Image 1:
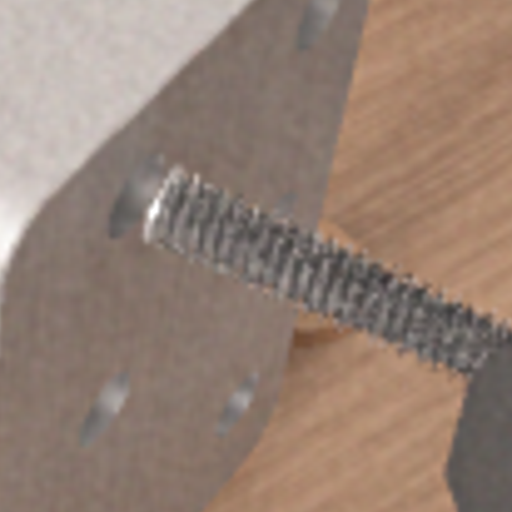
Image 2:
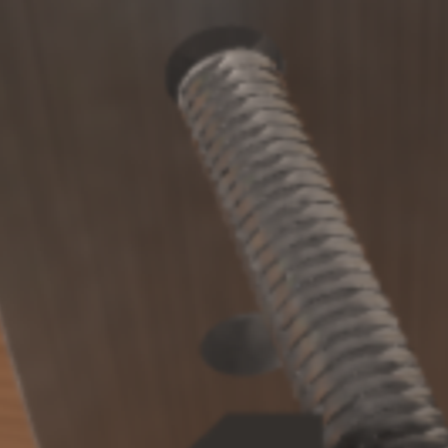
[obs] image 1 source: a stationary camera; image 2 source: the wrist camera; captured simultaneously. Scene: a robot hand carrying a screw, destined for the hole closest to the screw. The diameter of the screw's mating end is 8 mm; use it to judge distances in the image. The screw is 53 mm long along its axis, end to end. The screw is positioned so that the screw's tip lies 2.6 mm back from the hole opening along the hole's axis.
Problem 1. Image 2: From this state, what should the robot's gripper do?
Tilt the screw's rear end 9.8 degrees left and 4.3 degrees towards the camera, pivoting on its tip. Move the screw 1 mm away from the camera. Then push it straight in.

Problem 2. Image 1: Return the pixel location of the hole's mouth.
[135, 196]

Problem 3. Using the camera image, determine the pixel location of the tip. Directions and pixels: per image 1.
[159, 203]

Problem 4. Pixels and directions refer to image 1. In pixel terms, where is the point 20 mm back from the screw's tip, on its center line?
[360, 294]

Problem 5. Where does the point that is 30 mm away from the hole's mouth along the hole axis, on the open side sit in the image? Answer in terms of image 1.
[417, 358]

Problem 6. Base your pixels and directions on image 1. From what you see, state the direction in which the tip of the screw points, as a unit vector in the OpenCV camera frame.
[-0.87, -0.40, 0.28]

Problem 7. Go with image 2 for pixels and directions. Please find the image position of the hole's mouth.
[224, 73]

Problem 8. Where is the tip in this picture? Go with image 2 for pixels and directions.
[227, 86]

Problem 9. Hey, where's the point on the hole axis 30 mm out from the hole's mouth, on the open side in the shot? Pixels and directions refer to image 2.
[278, 386]

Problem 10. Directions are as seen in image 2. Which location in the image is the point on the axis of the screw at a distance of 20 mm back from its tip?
[316, 289]

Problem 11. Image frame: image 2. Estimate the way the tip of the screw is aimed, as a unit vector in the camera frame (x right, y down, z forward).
[-0.29, -0.62, 0.73]

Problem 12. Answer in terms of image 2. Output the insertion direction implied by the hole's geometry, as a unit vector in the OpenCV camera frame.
[-0.11, -0.60, 0.79]

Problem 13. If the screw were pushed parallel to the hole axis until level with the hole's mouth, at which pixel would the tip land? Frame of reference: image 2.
[224, 64]

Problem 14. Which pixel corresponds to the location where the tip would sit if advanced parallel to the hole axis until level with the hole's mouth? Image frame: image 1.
[136, 189]
